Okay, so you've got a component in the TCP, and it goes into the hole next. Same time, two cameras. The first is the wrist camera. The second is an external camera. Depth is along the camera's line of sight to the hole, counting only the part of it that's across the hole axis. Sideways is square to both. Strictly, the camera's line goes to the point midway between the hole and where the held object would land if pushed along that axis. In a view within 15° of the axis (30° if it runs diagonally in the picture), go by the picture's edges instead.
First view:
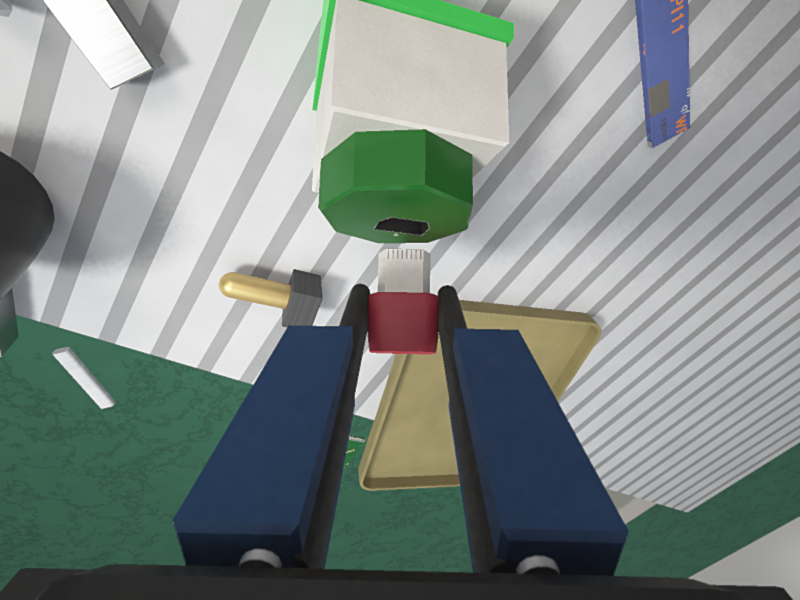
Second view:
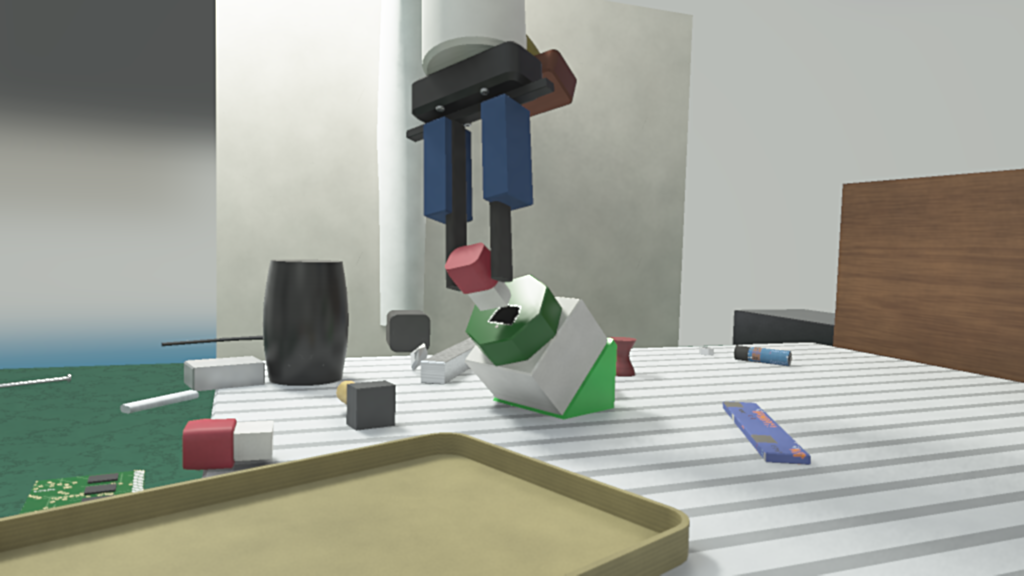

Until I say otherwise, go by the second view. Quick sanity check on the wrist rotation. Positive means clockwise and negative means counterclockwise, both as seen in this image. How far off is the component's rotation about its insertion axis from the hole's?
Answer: -17.7°
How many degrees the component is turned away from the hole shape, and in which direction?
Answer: 17.7° counterclockwise
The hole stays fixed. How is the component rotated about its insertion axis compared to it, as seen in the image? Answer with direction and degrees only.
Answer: counterclockwise 17.7 degrees
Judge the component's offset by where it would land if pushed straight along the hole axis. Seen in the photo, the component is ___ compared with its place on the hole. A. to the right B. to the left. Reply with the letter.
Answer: A
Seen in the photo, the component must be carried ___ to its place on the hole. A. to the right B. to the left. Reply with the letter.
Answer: B
